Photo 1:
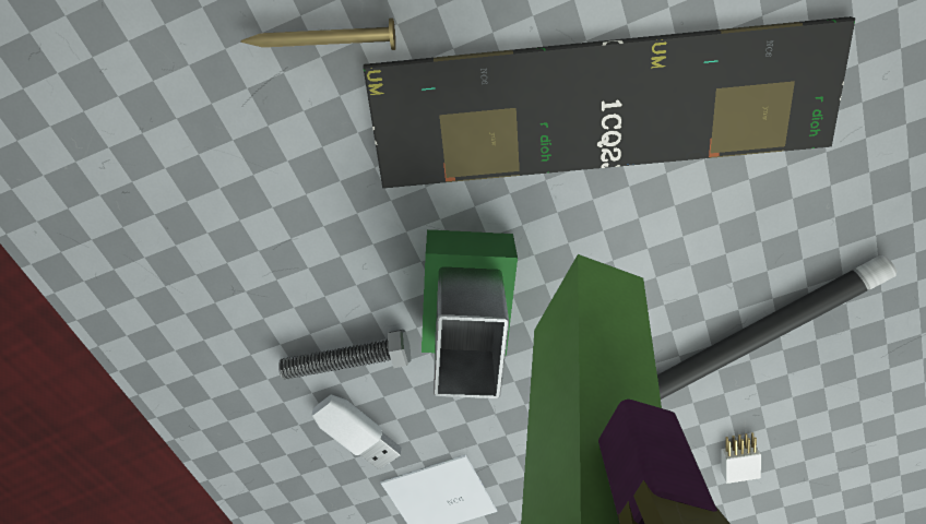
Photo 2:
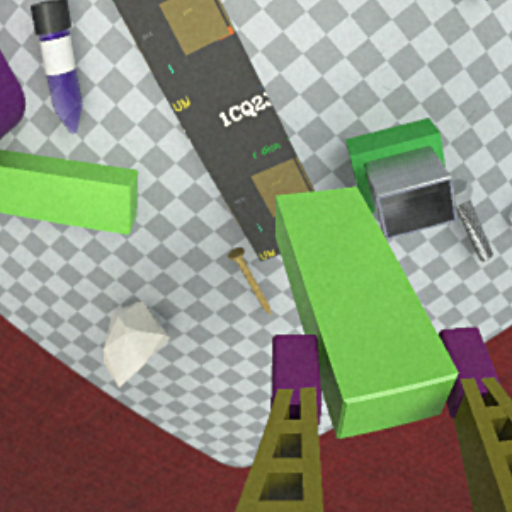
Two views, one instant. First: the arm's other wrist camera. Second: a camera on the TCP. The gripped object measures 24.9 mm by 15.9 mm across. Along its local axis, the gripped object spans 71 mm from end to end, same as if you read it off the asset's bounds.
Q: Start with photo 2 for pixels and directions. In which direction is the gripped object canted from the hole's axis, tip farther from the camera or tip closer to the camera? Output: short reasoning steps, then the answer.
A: Tip at (315, 211)
50 mm back along its center line: (366, 335)
If it were straight, that would be at (330, 325)
The difference has a component of 23.3 px farther from the camera
At about 3.07 px/mm, that's 23.3 / 3.07 = 7.6 mm
Its rear end leans asin(7.6 / 50) = 9° that way, so its tip points closer to the camera
So: Closer
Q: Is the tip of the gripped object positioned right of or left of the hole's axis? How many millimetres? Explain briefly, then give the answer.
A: Tip at (315, 211), hole at (418, 209)
Gap along the axis ≈ 22.9 mm
Pushed straight in, it lands at (310, 176)
Its miss has a component of 92.7 px left
Scale that way ≈ 2.81 px/mm
Offset = 92.7 / 2.81 = 33.0 mm
So: Left, 33.0 mm
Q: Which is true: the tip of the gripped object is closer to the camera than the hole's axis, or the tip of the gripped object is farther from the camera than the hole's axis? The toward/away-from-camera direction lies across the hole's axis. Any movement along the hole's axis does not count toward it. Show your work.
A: Photo 2: tip at (315, 211), hole at (418, 209)
Photo 1: tip at (586, 302), hole at (470, 359)
Let g be the gap along the axis, d the offset away from photo 2's camera, and s the offset to the right in photo 2
s ≈ -33.0 mm
In photo 2 it looks -12.8 mm out along the axis: 0.57 g + 0.81 d + 0.13 s = -12.8
In photo 1 it looks 27.8 mm across the axis (right is positive): -1.0 d - 0.04 s = 27.8
Solving: g = 22.7 mm, d = -26.5 mm
So: Closer
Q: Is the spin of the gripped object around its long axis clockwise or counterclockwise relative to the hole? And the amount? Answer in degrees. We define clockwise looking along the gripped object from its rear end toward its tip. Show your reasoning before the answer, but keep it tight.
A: Across its tip, its midline runs from (277, 215) to (351, 207)
Matched to the hole, that would run from (279, 223) to (351, 198)
So it's rolled about 16° clockwise
So: Clockwise, 16°
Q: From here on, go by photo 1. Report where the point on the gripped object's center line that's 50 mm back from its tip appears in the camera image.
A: (591, 487)
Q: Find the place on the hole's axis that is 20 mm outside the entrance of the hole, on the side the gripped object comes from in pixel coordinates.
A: (472, 405)
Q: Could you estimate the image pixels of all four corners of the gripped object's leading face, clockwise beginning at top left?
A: (579, 255), (638, 277), (592, 345), (538, 326)
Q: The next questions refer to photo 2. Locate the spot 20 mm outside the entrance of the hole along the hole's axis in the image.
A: (432, 240)
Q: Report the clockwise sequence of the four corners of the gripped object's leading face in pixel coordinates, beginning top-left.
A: (277, 195), (353, 187), (349, 225), (277, 234)
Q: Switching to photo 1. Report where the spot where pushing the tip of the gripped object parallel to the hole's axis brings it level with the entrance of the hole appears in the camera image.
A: (570, 256)
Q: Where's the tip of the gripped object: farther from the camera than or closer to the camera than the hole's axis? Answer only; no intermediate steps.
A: Closer
